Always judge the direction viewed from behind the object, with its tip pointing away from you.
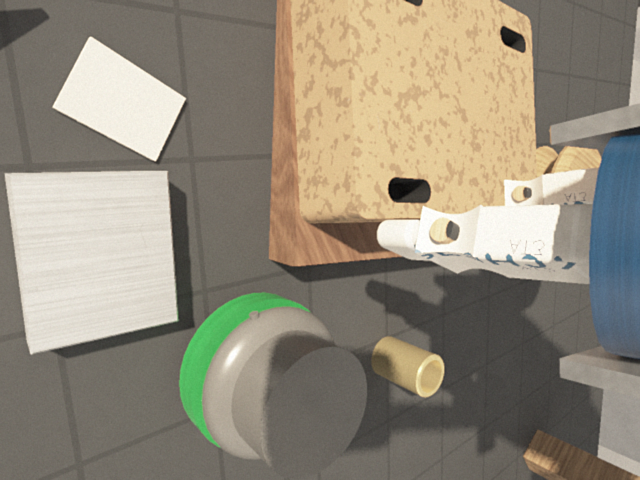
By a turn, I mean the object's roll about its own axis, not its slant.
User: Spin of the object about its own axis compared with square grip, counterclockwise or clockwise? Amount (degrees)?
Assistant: 18° clockwise
